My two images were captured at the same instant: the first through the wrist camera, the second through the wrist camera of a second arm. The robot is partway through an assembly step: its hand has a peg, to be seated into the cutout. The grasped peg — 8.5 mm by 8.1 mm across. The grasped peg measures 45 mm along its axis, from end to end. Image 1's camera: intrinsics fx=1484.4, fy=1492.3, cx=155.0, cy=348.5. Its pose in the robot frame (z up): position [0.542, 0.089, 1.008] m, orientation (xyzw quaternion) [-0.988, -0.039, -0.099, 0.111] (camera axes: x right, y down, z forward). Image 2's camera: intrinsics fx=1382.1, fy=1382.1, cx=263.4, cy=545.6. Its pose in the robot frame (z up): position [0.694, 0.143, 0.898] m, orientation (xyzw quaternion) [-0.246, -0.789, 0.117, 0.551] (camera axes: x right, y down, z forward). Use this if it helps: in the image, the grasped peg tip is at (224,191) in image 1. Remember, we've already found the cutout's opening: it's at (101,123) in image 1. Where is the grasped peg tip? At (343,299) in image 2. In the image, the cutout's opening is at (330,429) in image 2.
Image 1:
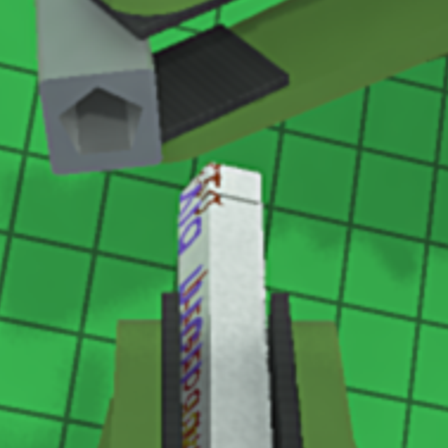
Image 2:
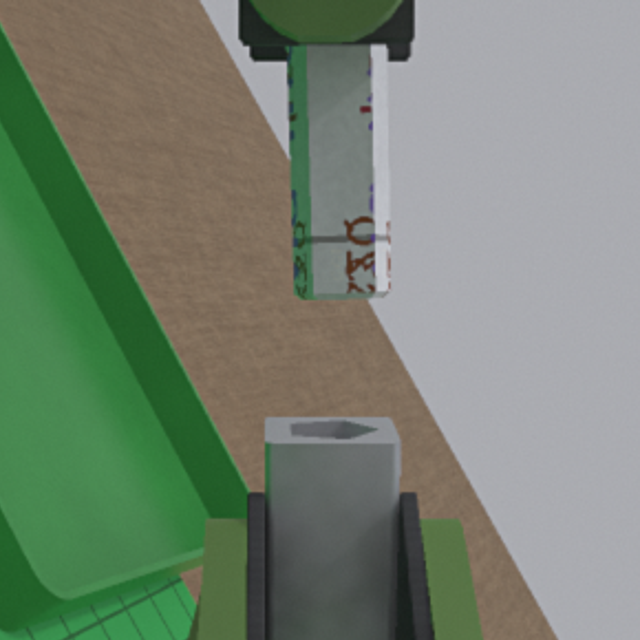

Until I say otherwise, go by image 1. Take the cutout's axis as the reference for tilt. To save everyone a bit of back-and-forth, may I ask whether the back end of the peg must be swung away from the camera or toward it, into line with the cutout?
Toward
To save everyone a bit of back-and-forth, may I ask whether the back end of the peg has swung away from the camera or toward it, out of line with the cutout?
Away
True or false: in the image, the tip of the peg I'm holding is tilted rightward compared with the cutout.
True
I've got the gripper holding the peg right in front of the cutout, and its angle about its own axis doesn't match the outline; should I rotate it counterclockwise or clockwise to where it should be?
Rotate it 17° clockwise.
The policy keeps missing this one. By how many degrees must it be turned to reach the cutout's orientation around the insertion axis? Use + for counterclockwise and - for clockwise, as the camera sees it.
-17°
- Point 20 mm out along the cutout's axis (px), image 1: (113,246)
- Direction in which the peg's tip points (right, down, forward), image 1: [0.02, -0.74, 0.68]
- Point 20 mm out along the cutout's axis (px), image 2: (333,218)
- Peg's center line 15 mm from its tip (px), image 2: (338,118)
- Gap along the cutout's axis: 14 mm
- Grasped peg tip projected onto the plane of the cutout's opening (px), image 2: (340,456)
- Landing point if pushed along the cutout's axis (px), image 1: (209,108)
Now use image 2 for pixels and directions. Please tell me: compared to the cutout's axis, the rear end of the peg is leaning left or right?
Left
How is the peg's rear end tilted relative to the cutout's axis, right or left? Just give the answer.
Left
